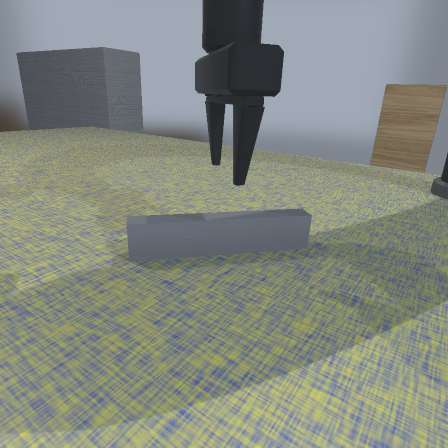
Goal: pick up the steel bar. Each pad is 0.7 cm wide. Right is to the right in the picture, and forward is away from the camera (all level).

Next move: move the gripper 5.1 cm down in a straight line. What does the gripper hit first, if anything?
Nothing
